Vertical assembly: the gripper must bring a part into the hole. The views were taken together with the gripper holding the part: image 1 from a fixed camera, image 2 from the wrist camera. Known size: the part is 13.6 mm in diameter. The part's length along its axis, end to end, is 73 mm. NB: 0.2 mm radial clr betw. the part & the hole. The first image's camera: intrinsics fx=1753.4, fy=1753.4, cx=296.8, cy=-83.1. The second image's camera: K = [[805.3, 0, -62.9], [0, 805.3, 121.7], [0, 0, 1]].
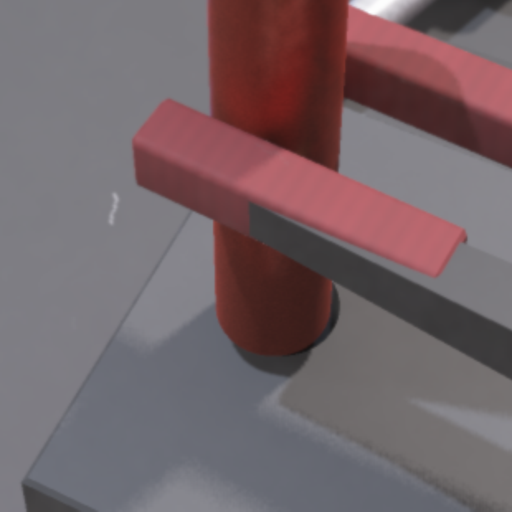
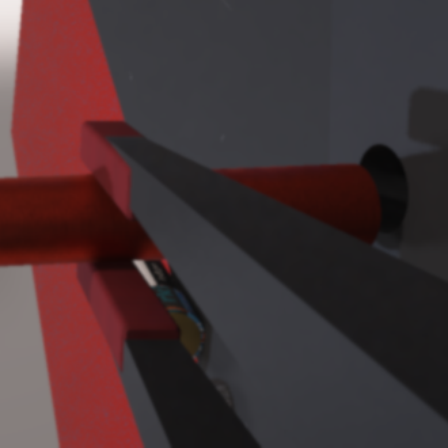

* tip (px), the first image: (273, 304)
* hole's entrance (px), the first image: (282, 304)
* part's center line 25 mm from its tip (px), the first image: (275, 181)
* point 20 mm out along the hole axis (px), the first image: (285, 209)
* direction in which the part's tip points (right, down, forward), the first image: [-0.02, 0.69, 0.72]
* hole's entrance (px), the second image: (381, 188)
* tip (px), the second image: (355, 206)
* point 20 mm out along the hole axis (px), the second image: (254, 193)
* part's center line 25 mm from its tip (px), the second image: (197, 213)
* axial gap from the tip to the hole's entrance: 4.0 mm
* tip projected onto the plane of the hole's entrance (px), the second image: (380, 205)
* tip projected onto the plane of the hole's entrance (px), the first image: (272, 322)
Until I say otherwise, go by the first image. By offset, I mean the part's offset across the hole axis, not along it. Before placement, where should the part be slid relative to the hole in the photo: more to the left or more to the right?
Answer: It should be slid more to the right.
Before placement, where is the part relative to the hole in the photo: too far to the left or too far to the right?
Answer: It's too far to the left.
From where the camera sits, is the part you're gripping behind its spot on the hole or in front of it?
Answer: In front
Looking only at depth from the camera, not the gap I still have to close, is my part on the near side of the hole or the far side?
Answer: It's on the near side.
